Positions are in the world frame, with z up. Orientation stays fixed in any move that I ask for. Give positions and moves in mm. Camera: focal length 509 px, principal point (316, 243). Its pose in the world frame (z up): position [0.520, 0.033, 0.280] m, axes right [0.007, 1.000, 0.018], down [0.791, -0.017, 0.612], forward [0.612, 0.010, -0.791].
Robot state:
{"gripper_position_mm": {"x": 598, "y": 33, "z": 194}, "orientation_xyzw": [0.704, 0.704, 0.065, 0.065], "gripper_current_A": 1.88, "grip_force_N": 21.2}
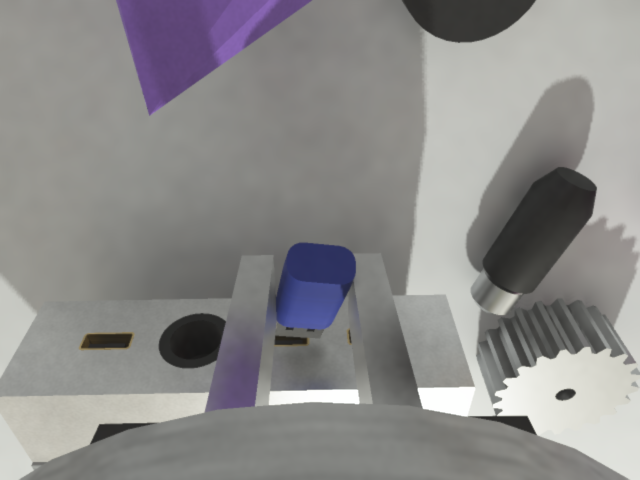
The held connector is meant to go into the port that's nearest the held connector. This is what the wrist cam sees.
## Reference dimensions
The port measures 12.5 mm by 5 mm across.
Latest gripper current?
1.88 A
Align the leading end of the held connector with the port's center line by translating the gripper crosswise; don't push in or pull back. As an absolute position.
{"x": 598, "y": 29, "z": 193}
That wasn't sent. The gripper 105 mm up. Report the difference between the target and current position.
{"x": 0, "y": 0, "z": 105}
